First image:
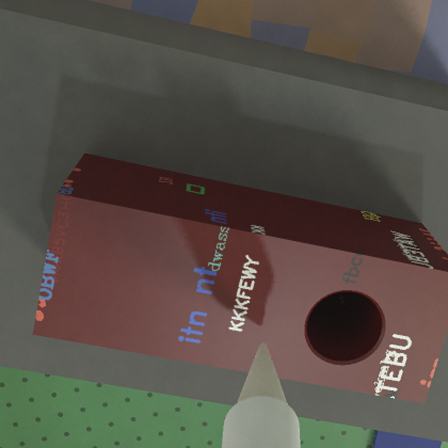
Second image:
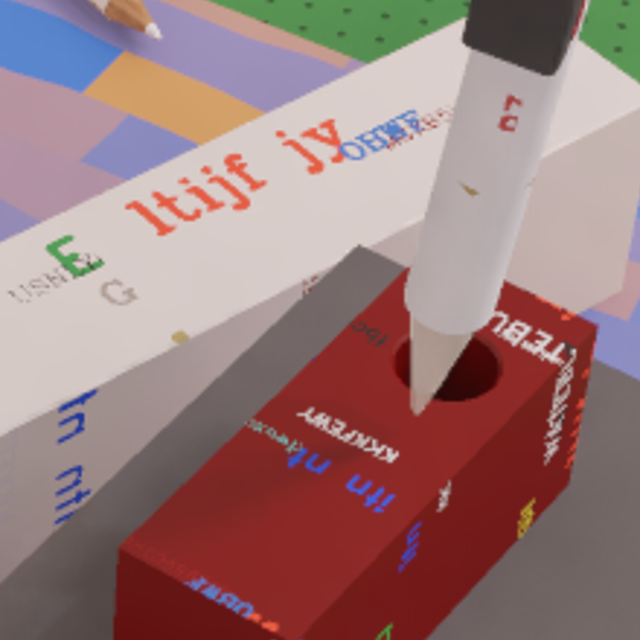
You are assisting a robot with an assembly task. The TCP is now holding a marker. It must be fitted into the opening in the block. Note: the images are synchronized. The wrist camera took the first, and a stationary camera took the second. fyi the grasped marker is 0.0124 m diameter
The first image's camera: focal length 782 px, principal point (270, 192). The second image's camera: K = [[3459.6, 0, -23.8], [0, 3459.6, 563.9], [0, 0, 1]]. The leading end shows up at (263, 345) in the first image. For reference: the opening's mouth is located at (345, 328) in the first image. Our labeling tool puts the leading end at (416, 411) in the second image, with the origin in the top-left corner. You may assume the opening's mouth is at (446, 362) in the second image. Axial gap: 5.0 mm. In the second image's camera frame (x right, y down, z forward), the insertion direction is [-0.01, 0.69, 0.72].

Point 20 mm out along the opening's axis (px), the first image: (363, 378)
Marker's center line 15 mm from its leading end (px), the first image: (262, 393)
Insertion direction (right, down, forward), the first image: [-0.07, -0.27, 0.96]
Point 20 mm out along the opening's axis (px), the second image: (462, 258)
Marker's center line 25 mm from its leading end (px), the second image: (450, 294)
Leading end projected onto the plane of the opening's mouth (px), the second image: (413, 436)
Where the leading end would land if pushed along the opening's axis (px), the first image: (261, 333)

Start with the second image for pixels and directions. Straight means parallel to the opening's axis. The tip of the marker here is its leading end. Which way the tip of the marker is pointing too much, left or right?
It points too much to the left.

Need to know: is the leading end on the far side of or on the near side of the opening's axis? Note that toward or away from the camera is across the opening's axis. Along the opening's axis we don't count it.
Near side

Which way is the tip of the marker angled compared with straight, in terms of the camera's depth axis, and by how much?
Away from the camera, 6°

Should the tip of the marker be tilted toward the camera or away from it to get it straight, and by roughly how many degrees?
Toward the camera, 6°

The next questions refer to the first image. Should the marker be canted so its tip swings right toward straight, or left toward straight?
Left

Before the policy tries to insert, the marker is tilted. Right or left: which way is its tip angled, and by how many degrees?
Right, 6 degrees

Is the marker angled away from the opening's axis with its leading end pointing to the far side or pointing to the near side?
Near side
